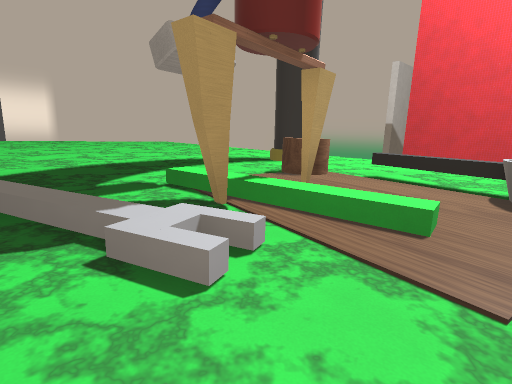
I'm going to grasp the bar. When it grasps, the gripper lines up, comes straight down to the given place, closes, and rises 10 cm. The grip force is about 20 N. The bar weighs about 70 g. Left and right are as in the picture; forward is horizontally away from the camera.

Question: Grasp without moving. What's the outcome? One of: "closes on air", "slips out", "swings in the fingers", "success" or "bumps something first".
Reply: success
